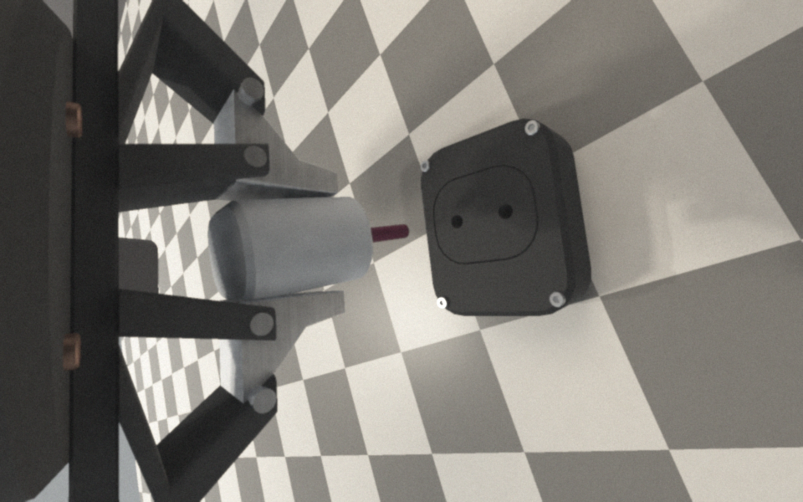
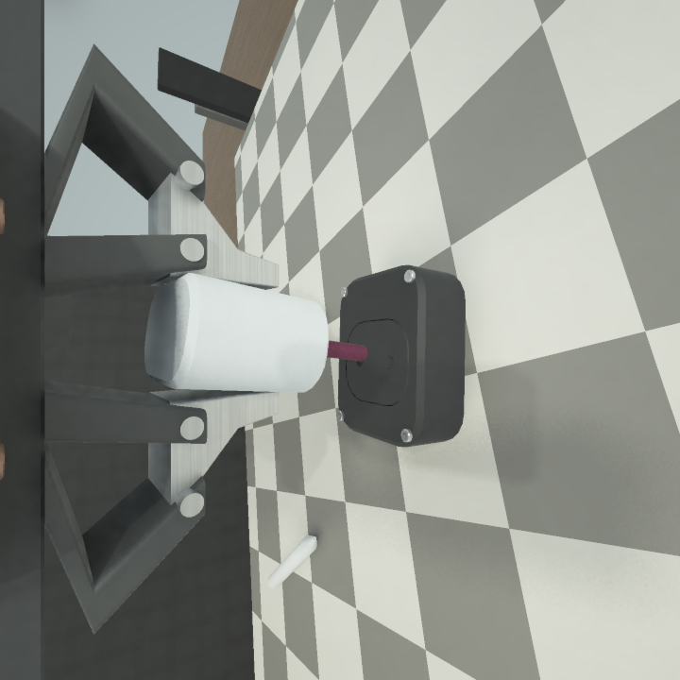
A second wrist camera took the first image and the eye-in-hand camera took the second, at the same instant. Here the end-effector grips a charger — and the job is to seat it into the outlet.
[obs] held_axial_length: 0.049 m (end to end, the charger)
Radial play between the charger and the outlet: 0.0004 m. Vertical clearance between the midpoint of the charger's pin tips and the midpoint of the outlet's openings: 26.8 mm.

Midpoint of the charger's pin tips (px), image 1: (386,234)
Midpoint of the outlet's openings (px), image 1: (479,216)
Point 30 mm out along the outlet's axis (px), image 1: (428,213)
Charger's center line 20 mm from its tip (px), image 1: (333,241)
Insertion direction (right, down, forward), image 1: [0.65, -0.03, 0.76]
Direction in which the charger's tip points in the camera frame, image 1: [0.75, -0.12, 0.65]
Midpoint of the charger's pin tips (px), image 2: (341,352)
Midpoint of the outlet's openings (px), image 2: (373,361)
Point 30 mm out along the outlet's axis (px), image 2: (302,360)
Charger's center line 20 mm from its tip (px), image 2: (283,344)
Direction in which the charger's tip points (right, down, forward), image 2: [0.75, 0.12, 0.65]
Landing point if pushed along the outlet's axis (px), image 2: (409,354)
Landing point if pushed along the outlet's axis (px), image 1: (434,234)
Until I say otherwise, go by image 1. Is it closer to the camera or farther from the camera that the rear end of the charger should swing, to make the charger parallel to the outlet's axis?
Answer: Closer
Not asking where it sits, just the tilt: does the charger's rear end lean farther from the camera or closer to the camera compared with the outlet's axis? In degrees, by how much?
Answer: 8° farther
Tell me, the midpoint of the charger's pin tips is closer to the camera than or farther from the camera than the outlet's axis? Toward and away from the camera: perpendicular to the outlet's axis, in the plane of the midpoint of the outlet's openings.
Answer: Farther
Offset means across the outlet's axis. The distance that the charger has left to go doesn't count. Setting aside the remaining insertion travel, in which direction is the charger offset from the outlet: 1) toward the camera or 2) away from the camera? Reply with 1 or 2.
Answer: 2
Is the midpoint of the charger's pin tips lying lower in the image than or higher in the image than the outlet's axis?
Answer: Lower
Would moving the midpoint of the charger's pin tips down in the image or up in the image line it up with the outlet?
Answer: Up
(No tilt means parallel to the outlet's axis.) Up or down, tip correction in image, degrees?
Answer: Down 6°
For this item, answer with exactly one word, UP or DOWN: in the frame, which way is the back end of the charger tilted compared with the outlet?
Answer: DOWN
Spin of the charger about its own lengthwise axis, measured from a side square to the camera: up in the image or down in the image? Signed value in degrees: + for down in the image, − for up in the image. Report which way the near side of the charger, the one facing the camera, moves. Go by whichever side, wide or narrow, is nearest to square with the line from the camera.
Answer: -3
